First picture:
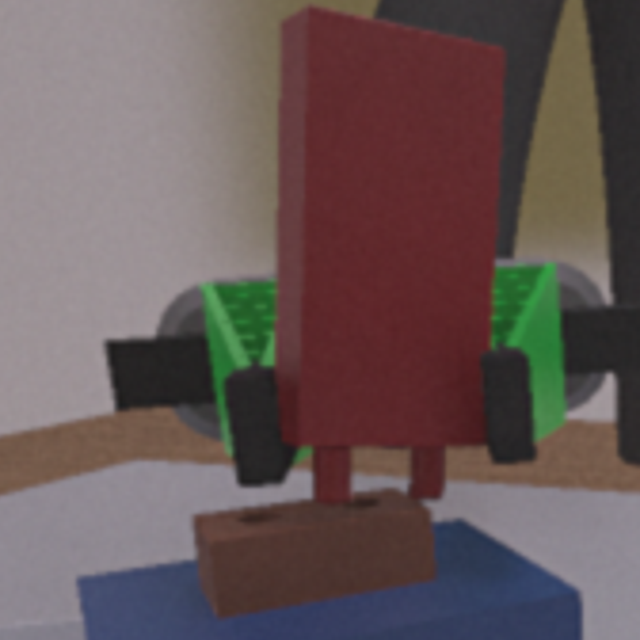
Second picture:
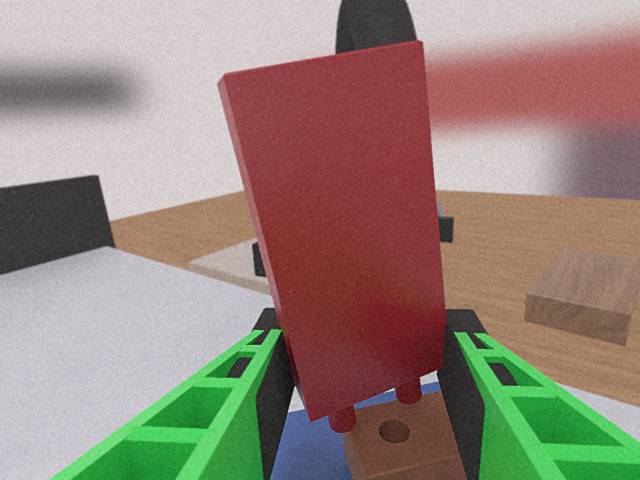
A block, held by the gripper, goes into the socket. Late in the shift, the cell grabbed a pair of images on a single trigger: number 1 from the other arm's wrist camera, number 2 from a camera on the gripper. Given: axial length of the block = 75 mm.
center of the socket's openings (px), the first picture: [311, 510]
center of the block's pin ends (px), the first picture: [380, 500]
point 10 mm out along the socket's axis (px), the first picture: [305, 452]
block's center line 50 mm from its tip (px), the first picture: [390, 195]
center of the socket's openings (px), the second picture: [429, 423]
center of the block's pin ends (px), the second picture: [376, 409]
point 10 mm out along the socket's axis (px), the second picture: [430, 385]
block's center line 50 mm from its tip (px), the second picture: [341, 204]
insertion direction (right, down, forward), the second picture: [0.07, 0.95, 0.29]
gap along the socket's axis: 1.5 mm
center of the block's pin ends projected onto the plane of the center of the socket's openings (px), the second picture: [377, 415]
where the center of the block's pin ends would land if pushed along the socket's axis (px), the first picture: [381, 509]
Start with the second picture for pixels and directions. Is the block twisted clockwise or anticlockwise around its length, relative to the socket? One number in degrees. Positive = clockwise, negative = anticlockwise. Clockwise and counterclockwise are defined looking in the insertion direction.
-6
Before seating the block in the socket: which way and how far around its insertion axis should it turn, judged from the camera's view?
clockwise 6°
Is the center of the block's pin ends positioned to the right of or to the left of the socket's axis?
left
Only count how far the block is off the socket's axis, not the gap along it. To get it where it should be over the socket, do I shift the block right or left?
right
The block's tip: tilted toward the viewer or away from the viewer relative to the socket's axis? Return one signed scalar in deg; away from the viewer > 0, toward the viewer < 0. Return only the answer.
+5
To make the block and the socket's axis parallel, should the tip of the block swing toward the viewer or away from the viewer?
toward
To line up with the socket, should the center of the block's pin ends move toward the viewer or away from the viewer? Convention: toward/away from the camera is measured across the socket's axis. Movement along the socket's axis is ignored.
toward
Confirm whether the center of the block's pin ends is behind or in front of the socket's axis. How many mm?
behind, 1.2 mm
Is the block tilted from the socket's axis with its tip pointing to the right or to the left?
right
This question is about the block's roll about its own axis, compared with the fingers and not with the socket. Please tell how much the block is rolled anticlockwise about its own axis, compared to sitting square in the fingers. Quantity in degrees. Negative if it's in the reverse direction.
+24
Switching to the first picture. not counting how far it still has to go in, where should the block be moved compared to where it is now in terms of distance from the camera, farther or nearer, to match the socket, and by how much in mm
farther, 3.1 mm
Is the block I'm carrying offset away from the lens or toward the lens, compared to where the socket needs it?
It's offset toward the lens.
